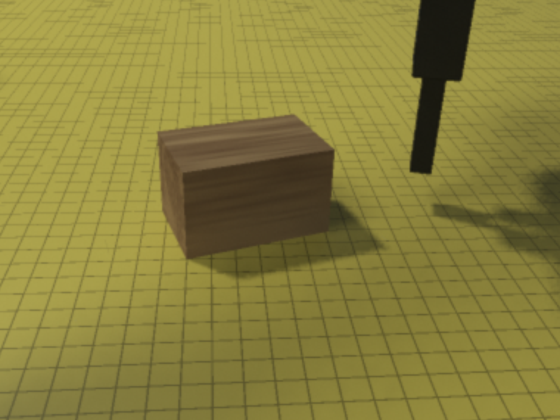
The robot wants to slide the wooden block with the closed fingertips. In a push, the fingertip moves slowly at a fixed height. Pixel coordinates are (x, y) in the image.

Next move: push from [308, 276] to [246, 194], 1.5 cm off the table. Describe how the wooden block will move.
It slides along with almost no turn.
